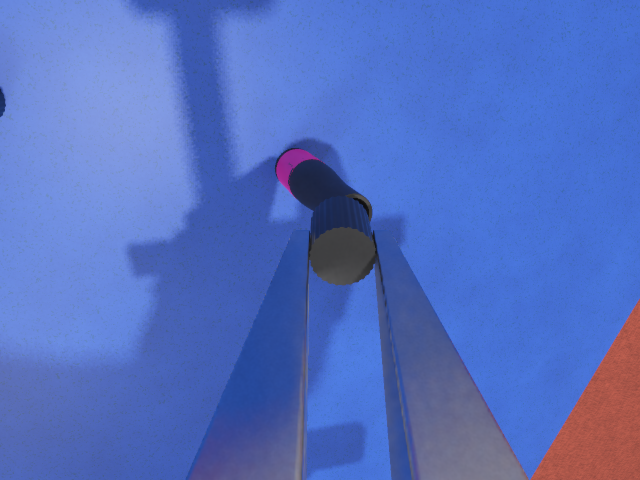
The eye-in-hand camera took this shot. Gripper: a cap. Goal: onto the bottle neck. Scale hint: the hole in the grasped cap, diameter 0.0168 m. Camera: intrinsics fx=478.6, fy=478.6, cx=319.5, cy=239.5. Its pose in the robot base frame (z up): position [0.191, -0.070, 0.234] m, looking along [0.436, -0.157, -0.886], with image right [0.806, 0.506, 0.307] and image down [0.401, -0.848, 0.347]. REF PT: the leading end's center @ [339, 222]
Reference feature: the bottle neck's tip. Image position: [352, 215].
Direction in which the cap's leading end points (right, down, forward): [0.00, -0.45, 0.89]
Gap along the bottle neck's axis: 5.5 mm
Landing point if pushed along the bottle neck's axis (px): [334, 218]
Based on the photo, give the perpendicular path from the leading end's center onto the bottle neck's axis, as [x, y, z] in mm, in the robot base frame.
[5.7, 3.9, 0.0]
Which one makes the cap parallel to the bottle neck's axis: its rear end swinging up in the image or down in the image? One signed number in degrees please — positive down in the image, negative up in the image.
-5
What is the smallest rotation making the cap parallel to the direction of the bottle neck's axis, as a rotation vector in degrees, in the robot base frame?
[-14, 12, 0]
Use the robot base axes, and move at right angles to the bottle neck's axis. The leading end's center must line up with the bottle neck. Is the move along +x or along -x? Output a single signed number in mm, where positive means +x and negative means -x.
5.7
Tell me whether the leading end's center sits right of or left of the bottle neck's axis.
Left
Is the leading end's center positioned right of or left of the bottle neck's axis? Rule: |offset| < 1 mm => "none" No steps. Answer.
Left
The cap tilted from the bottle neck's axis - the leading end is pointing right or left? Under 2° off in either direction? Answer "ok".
Right
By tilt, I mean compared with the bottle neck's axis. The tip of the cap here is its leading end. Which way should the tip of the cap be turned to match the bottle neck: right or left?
Left
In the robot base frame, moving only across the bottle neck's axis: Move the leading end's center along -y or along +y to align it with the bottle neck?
+y
